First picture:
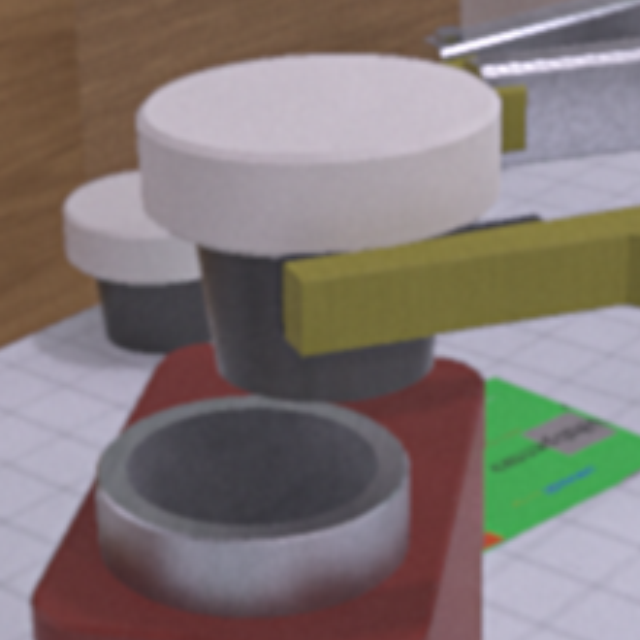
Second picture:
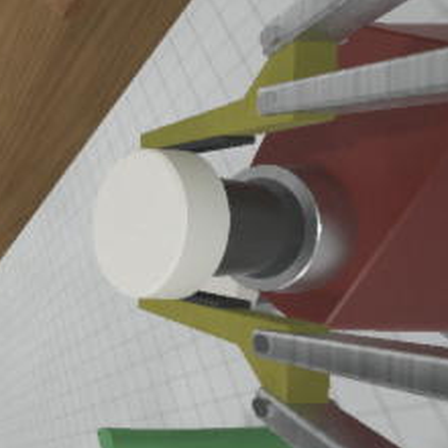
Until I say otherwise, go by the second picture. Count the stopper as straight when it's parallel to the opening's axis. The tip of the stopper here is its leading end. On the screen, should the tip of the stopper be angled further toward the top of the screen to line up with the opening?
Yes

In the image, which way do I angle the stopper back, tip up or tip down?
Tip up

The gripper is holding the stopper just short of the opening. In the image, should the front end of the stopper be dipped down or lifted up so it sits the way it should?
up

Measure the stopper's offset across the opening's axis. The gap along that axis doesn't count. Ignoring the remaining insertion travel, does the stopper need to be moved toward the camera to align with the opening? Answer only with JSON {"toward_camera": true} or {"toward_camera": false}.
{"toward_camera": false}

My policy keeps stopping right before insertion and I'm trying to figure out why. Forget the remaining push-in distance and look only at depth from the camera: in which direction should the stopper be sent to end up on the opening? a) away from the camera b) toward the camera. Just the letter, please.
a
